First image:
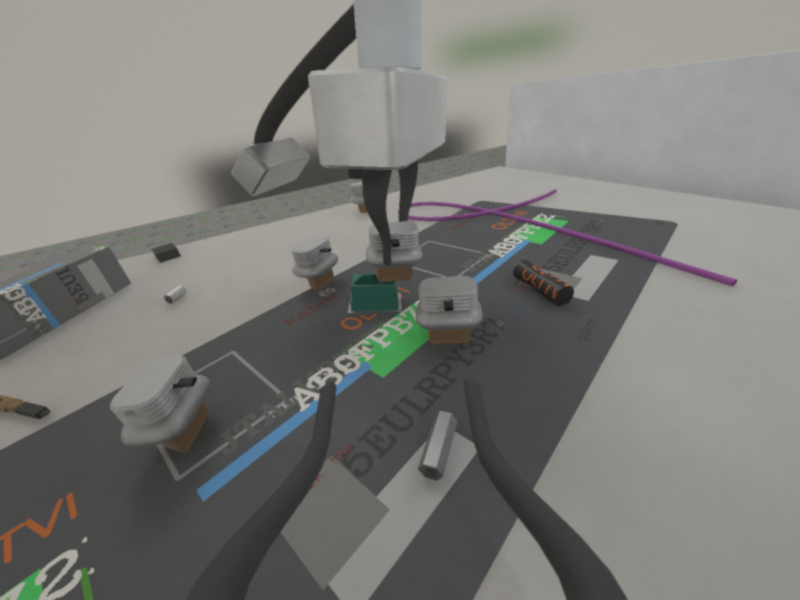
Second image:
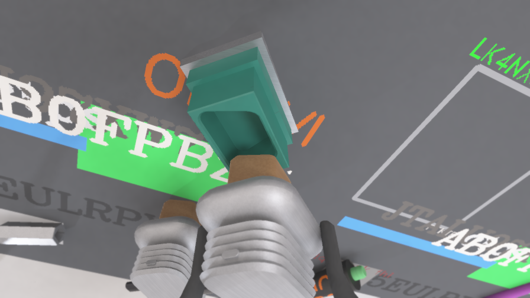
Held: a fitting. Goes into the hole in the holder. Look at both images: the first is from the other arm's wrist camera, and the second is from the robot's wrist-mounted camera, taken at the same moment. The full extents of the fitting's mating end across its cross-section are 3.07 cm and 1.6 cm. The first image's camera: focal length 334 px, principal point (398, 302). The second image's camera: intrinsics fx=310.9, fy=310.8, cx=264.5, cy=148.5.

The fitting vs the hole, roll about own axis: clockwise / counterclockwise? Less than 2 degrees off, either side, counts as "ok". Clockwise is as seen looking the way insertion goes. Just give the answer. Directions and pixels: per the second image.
Counterclockwise
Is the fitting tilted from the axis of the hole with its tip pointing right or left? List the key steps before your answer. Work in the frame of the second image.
Tip at (266, 173)
30 mm back along its center line: (263, 244)
If it were straight, that would be at (267, 243)
The difference has a component of 4.1 px left
At about 3.05 px/mm, that's 4.1 / 3.05 = 1.3 mm
Its rear end leans asin(1.3 / 30) = 2° that way, so its tip points right
Answer: Right
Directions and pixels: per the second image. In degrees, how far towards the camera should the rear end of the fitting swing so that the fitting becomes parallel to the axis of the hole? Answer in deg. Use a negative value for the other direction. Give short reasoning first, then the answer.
If it were straight, the fitting would be seen about 50° from end-on
It's seen about 51° from end-on
Its rear end leans 51 - 50 = 1° farther from the camera, so its tip points closer to the camera
Answer: 1
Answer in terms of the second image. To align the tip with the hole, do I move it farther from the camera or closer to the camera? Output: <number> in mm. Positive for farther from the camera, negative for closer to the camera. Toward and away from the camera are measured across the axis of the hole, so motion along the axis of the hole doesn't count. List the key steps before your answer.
The second image: tip at (266, 173), hole at (242, 142)
The first image: tip at (394, 277), hole at (373, 279)
Let g be the gap along the axis, d the offset away from the second image's camera, and s the offset to the right in the second image
s ≈ 8.9 mm
In the second image it looks 11.5 mm out along the axis: 0.7 g + 0.72 d - 0.04 s = 11.5
In the first image it looks 1.0 mm out along the axis: 0.89 g - 0.2 d + 0.42 s = 1.0
Solving: g = 0.5 mm, d = 16.0 mm
Answer: -16.0
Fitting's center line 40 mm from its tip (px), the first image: (393, 234)
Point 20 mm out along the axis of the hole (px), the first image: (372, 258)
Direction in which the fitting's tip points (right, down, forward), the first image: [0.01, 0.82, 0.57]
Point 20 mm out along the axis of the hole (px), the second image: (240, 187)
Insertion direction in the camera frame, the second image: [-0.02, -0.71, 0.70]
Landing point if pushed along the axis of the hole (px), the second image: (266, 172)
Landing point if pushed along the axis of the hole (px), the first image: (394, 277)
